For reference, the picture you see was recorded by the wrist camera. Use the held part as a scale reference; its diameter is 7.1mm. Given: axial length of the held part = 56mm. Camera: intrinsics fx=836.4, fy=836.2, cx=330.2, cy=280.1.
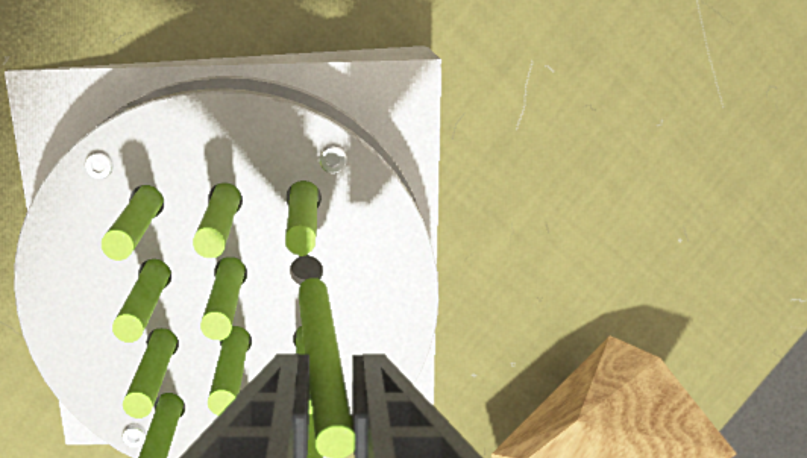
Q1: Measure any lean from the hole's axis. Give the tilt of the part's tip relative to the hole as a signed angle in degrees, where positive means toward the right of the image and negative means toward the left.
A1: -5°
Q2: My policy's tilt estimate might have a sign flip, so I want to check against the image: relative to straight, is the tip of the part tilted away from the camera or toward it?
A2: The tip is tilted toward the camera.
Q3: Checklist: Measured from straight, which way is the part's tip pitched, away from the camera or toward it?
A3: The tip is pitched 5° toward the camera.
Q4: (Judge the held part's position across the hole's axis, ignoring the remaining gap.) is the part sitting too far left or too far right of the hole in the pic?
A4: too far right
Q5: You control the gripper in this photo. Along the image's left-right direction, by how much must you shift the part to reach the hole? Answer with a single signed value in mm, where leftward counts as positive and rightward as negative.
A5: +1.8 mm
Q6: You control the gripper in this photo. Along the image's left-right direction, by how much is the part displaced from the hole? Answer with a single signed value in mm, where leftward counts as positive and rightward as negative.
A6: -1.8 mm
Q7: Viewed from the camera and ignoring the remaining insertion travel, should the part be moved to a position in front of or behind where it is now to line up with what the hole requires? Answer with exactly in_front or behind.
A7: behind
